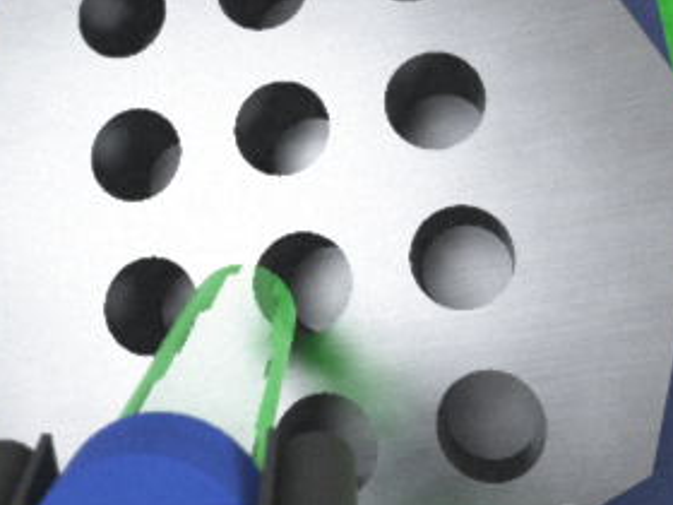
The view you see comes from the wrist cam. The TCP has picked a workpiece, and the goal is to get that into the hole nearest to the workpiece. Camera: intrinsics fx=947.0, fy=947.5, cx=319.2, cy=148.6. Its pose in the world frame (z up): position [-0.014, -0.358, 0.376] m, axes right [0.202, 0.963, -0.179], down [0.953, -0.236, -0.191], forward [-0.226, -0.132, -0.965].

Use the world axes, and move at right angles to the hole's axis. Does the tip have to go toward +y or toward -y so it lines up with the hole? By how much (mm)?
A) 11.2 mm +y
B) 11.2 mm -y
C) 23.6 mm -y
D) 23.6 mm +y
A

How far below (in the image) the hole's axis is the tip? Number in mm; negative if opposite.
8.7

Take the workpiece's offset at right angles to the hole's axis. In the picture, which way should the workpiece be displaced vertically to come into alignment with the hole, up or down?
Up

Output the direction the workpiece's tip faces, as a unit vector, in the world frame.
[-0.34, -0.06, -0.94]

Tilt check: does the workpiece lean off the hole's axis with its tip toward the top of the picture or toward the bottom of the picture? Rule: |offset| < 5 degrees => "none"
Up

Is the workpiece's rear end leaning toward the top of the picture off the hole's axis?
No

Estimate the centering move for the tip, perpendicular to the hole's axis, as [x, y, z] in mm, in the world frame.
[-6.6, 11.2, 0.0]

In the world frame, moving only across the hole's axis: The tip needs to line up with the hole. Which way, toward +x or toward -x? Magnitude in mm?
6.6 mm -x

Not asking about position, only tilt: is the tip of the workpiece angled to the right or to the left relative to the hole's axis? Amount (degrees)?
7.6 degrees left

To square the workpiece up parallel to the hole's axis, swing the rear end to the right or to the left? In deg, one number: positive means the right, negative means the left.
-7.6

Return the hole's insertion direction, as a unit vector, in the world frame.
[0.00, 0.00, -1.00]

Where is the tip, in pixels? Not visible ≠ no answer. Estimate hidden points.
x=242, y=313

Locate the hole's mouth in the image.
x=302, y=282

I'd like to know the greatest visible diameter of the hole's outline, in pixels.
104

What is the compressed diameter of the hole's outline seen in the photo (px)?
100

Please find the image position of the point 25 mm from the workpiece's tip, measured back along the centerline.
x=228, y=349

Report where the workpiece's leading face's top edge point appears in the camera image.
x=241, y=267

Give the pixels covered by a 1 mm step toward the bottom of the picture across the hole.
3.8

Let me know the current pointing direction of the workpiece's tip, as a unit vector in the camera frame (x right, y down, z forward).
[0.04, -0.13, 0.99]

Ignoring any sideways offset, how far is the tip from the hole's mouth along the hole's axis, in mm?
Unclear when looking along the axis: roughly 16 to 42 mm. A side view would help.

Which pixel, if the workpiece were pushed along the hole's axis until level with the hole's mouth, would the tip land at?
x=266, y=315
